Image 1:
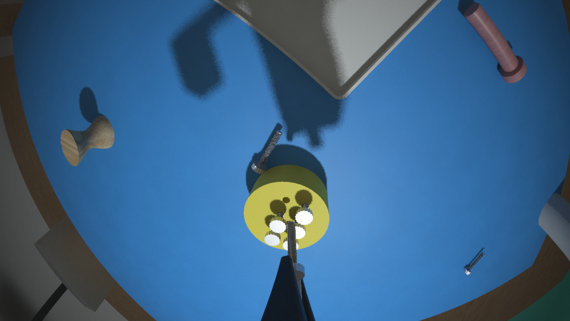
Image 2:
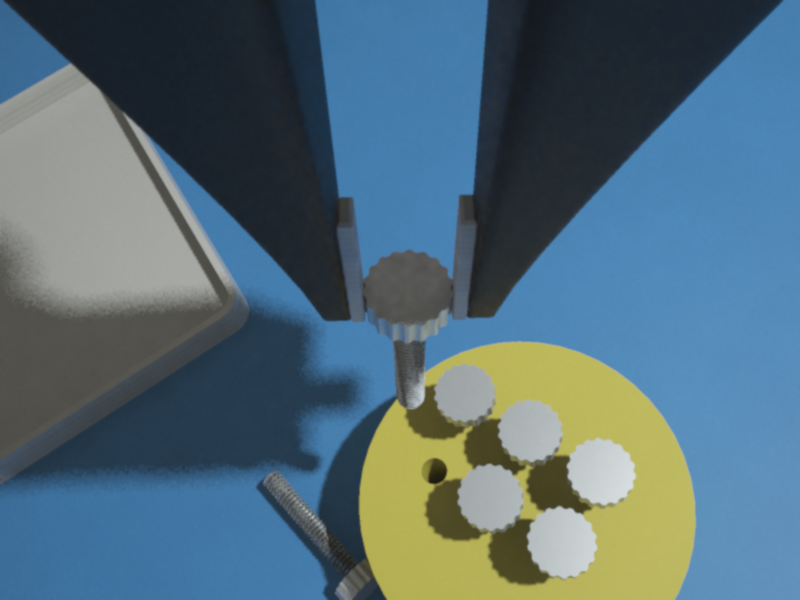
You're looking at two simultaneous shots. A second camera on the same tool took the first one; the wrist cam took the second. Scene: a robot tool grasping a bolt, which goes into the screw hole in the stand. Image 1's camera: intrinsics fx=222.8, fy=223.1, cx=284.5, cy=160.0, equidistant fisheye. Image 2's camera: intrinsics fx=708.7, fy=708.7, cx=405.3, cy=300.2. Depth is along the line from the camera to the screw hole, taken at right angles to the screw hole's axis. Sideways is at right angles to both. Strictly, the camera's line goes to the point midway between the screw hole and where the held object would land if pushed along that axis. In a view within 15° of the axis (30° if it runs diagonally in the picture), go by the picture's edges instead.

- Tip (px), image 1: (291, 223)
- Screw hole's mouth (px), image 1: (286, 200)
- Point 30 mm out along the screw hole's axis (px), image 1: (281, 221)
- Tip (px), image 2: (410, 396)
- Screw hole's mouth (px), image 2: (434, 471)
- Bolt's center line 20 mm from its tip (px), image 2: (409, 354)
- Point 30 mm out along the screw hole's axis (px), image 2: (415, 440)
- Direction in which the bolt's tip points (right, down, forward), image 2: [0.01, 0.51, 0.86]
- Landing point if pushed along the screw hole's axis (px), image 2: (433, 439)
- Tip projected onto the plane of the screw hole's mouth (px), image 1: (295, 198)
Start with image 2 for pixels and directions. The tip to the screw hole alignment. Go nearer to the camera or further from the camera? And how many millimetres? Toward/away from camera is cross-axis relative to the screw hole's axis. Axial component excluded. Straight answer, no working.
7 mm nearer
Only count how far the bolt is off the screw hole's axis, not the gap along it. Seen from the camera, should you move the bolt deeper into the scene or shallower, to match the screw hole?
Shallower
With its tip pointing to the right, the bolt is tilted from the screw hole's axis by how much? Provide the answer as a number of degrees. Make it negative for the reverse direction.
-10
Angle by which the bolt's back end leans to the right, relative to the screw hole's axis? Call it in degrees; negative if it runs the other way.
10
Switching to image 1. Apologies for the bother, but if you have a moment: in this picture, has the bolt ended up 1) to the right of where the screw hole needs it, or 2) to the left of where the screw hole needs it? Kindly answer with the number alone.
1
